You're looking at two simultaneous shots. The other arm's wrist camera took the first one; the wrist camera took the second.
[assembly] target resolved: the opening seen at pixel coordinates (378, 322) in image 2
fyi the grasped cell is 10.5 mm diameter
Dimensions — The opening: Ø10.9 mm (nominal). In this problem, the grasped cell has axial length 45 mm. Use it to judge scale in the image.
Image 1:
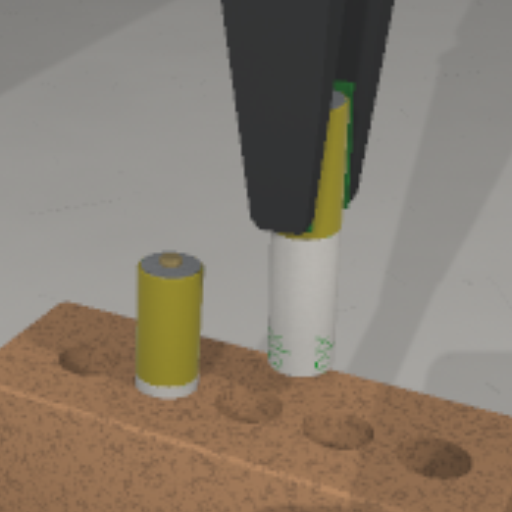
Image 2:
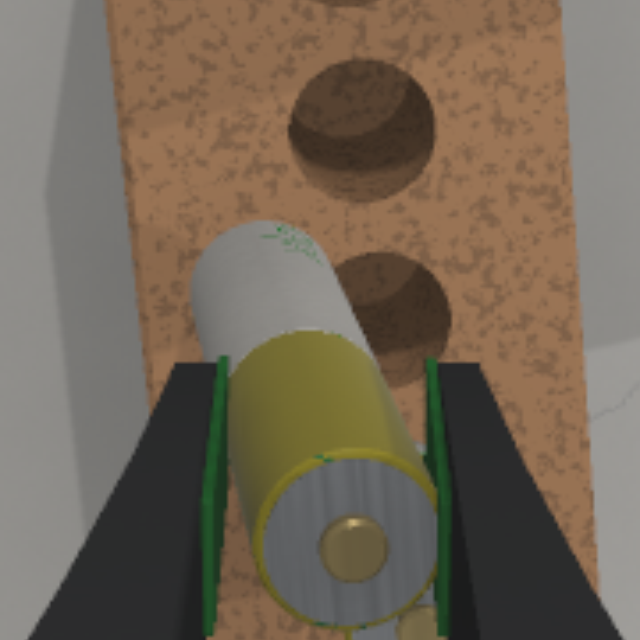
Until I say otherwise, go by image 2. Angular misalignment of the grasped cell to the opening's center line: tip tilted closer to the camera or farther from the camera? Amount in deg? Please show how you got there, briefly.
If it were straight, the grasped cell would be seen about 16° from end-on
It's seen about 19° from end-on
Its tail end leans 19 - 16 = 3° farther from the camera, so its tip points closer to the camera
Final answer: 3° closer

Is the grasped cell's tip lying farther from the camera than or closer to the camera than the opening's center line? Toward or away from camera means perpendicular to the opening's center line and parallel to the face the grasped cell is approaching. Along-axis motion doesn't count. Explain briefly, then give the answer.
Image 2: tip at (261, 289), opening at (378, 322)
Image 1: tip at (300, 361), opening at (248, 404)
Let g be the gap along the axis, d the offset away from image 2's camera, and s the offset to the right in image 2
s ≈ -8.0 mm
In image 2 it looks -4.4 mm out along the axis: 0.31 g + 0.95 d + 0.07 s = -4.4
In image 1 it looks 7.8 mm out along the axis: 0.85 g + 0.14 d - 0.51 s = 7.8
Solving: g = 5.3 mm, d = -5.8 mm
Final answer: closer

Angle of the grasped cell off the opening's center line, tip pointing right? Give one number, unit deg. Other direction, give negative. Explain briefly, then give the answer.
Tip at (261, 289)
30 mm back along its center line: (316, 444)
If it were straight, that would be at (275, 433)
The difference has a component of 38.9 px right
At about 16.95 px/mm, that's 38.9 / 16.95 = 2.3 mm
Its tail end leans asin(2.3 / 30) = 4° that way, so its tip points left
Final answer: -4
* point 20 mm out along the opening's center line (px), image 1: (258, 293)
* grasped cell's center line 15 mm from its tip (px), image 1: (303, 279)
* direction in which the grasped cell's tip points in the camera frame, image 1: [0.08, 0.84, 0.54]
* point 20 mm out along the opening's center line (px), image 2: (402, 412)
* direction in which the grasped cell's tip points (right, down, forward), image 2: [-0.13, -0.23, 0.96]
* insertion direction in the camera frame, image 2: [-0.05, -0.20, 0.98]
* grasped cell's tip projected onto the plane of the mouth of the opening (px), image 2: (259, 269)
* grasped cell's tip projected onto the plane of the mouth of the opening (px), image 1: (297, 388)

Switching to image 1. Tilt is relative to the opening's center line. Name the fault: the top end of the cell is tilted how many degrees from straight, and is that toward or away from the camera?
4 degrees toward the camera

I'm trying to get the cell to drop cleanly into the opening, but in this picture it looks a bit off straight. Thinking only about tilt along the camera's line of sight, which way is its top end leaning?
Toward the camera

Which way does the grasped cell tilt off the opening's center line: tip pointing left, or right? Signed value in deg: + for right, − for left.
3
